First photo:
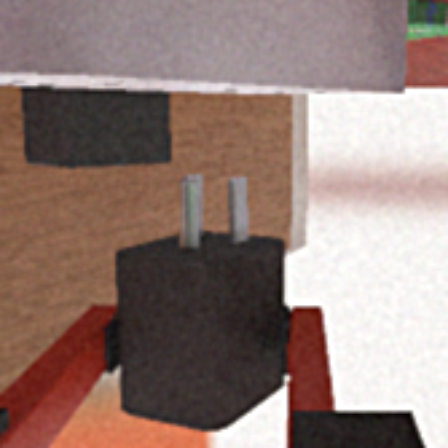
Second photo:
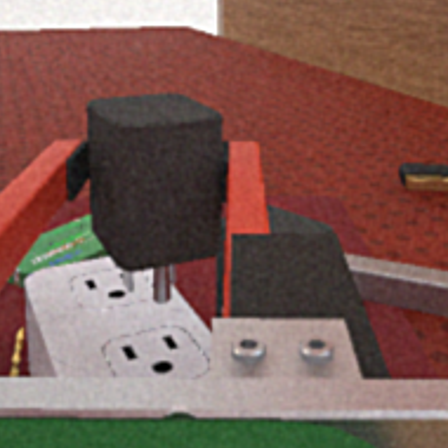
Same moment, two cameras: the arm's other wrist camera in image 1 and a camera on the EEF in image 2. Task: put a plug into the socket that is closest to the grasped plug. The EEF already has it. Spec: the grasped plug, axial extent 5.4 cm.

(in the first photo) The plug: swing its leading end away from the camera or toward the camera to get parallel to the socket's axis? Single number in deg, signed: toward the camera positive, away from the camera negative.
0

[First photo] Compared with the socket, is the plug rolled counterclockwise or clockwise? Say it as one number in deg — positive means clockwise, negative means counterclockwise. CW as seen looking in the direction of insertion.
0

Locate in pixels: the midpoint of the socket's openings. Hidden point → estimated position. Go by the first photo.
[202, 89]

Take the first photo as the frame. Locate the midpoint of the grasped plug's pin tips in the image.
[203, 178]

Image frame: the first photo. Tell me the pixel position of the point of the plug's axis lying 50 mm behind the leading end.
[206, 382]

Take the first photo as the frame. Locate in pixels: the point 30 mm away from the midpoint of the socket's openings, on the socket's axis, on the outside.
[204, 219]

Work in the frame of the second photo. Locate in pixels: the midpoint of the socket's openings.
[155, 356]

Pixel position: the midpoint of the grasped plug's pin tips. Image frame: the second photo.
[155, 291]

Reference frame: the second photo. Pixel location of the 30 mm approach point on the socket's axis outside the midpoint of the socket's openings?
[154, 259]

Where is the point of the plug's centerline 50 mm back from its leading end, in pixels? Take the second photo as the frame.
[152, 120]

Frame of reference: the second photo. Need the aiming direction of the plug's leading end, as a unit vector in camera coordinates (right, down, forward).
[-0.01, 0.98, 0.19]

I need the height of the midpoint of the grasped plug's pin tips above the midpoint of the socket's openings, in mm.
20.3 mm

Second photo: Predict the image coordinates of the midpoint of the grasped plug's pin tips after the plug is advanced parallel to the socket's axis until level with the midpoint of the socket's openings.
[156, 356]

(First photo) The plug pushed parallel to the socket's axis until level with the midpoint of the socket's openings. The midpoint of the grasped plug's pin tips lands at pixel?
[201, 89]
